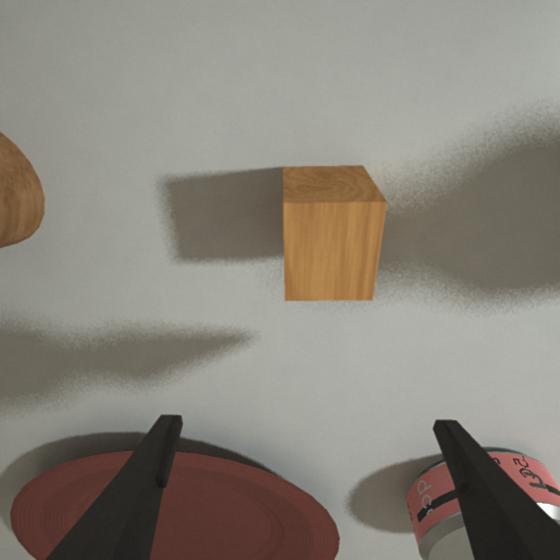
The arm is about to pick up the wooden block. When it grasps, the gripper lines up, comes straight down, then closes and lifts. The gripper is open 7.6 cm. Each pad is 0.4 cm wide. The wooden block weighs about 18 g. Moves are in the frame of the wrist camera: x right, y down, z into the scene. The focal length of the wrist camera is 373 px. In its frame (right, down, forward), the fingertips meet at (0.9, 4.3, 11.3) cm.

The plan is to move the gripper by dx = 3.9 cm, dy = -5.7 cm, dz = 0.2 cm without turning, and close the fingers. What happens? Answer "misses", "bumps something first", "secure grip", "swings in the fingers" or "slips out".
bumps something first

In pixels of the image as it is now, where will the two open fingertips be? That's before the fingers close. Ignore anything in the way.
(310, 231) and (556, 237)

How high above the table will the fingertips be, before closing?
2.3 cm

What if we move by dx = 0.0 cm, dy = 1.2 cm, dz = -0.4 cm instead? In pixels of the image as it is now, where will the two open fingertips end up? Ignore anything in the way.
(179, 465) and (439, 470)

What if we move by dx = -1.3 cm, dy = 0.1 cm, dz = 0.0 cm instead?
(141, 421) and (392, 426)
